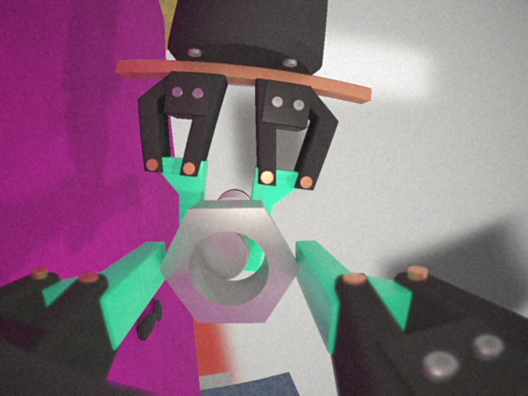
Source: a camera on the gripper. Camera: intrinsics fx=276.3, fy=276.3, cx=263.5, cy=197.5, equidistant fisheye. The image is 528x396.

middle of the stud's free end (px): (218, 254)
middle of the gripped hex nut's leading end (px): (232, 250)
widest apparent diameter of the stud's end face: 56 px
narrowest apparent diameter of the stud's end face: 52 px
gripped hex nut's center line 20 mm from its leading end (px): (228, 270)
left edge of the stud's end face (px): (191, 247)
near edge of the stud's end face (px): (225, 228)
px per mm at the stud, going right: 2.6
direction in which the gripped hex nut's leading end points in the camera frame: [-0.05, -0.12, 0.99]
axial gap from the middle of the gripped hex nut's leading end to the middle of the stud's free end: 1.6 mm
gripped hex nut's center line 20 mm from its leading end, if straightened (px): (228, 270)
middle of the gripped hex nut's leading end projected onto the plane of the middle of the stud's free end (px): (232, 249)
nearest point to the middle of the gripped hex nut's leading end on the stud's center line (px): (218, 256)
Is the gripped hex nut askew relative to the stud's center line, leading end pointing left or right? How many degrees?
0°
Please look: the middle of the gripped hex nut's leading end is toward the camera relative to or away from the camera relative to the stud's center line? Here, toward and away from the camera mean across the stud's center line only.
toward
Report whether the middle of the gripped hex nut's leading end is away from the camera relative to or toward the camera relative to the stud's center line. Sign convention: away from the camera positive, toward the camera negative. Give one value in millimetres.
-3.7
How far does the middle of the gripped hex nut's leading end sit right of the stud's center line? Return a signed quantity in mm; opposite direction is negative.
+4.5
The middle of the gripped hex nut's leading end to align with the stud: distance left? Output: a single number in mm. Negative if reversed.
+4.5
